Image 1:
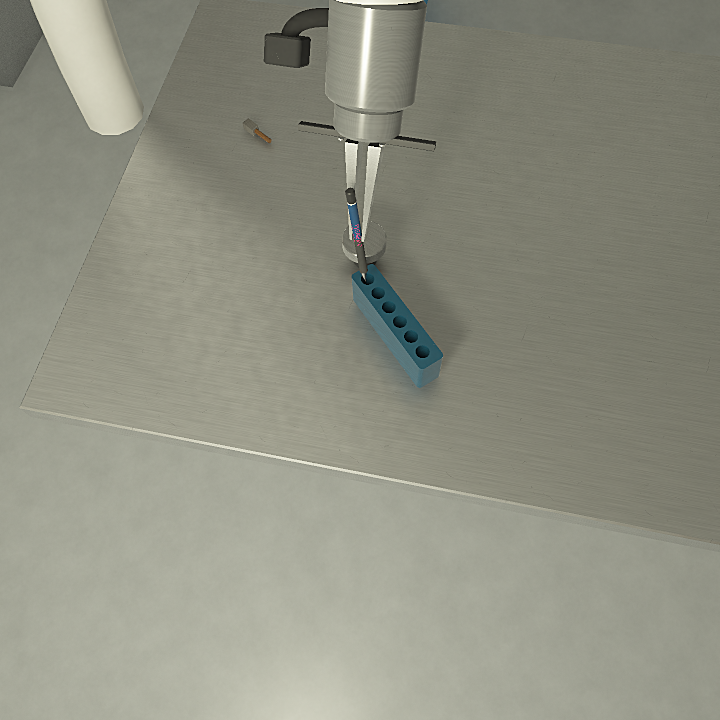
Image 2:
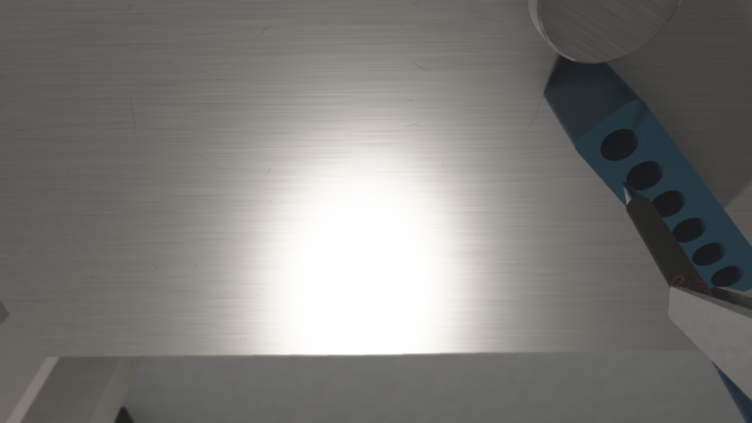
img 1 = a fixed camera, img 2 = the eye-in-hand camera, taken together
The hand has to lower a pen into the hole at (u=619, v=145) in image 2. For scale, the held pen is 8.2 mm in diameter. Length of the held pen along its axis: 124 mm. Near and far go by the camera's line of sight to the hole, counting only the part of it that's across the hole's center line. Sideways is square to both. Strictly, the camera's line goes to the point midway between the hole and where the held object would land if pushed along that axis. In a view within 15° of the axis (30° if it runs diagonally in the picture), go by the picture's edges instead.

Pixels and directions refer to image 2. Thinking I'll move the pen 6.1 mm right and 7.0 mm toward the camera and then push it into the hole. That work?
Not yet. Tilt the pen's rear end 8° away from the camera, pivoting on its leading end. Then make that move, and push it straight in.
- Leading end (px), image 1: [365, 280]
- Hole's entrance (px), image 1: [367, 279]
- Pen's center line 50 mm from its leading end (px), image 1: [359, 248]
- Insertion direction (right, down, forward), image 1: [0.03, 0.42, 0.91]
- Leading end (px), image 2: [624, 182]
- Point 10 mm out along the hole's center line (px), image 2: [629, 159]
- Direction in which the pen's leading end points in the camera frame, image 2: [0.11, -0.53, 0.84]
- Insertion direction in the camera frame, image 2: [0.00, -0.61, 0.80]
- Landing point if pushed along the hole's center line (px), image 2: [612, 166]
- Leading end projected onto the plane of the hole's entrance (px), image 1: [365, 286]
